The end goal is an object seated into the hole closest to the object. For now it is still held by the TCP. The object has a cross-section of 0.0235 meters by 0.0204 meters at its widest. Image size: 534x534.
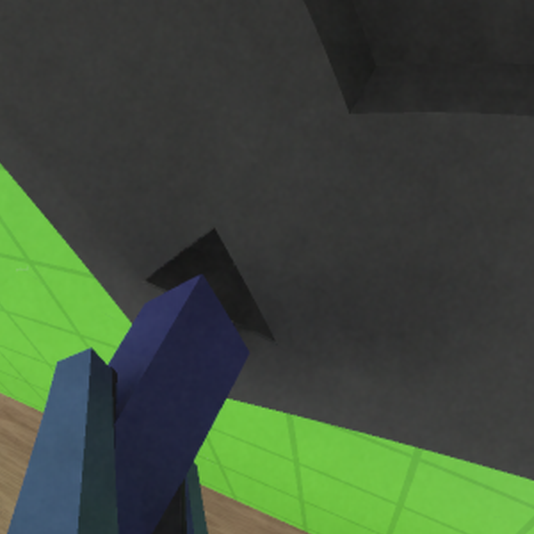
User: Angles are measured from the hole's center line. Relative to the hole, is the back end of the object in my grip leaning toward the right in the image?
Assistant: Yes
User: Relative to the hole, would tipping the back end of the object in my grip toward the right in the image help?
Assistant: No
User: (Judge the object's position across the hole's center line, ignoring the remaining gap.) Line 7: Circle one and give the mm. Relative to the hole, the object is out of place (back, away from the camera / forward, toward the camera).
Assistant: Back, away from the camera, 4.5 mm
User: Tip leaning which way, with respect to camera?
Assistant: Toward the camera.
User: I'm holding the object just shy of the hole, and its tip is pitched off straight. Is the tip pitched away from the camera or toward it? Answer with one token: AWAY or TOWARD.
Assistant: TOWARD
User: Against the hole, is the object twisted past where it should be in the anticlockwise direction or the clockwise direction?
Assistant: clockwise
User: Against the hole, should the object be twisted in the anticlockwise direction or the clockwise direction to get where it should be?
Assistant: anticlockwise
